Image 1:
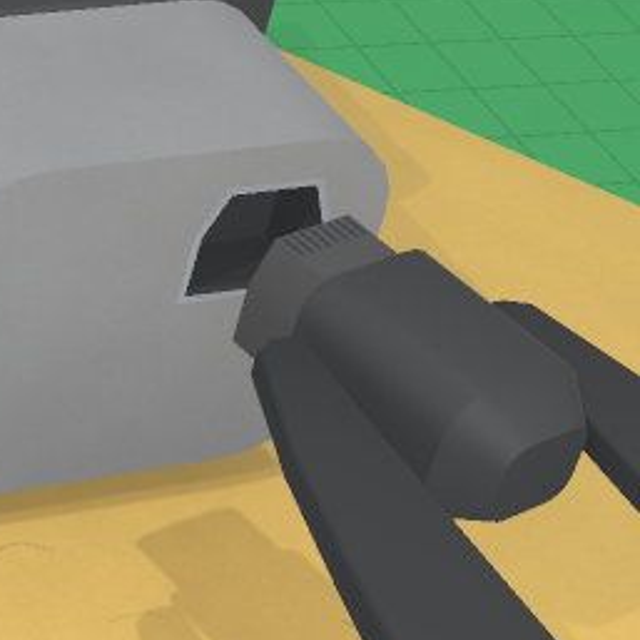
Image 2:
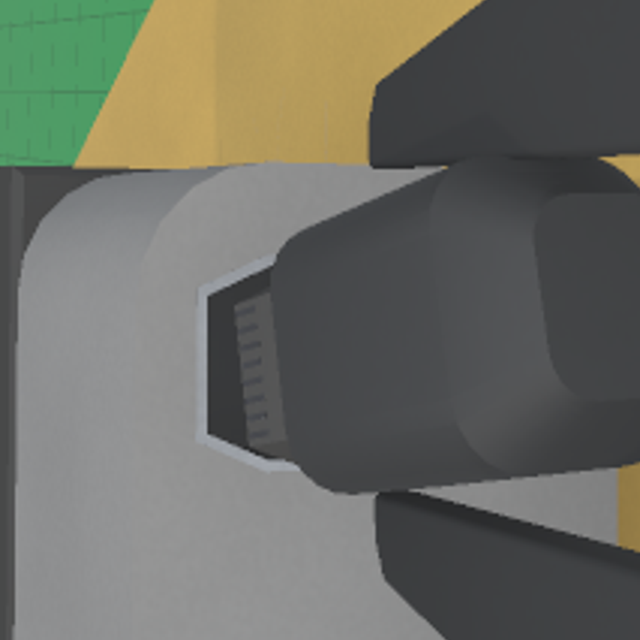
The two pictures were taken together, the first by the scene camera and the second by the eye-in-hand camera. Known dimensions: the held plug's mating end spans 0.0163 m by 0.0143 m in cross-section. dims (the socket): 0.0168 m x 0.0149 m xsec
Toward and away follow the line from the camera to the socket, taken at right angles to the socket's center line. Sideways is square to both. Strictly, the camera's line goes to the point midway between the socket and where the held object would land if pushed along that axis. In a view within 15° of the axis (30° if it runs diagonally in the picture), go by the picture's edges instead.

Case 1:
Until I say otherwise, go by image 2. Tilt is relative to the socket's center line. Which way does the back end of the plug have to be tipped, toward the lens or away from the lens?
Away from the lens
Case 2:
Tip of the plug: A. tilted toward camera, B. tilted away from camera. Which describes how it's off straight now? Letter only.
B
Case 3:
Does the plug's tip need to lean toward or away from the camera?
It needs to lean toward the camera.
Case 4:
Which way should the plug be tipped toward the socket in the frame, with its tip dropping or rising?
rising
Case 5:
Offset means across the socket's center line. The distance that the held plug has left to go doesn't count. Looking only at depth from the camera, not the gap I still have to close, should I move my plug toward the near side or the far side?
Toward the far side.
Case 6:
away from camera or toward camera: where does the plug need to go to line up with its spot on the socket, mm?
away from camera, 1.1 mm
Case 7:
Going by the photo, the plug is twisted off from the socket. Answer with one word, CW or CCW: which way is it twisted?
CCW
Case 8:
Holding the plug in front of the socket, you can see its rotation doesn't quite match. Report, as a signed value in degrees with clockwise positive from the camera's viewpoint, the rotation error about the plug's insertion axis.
-2 degrees
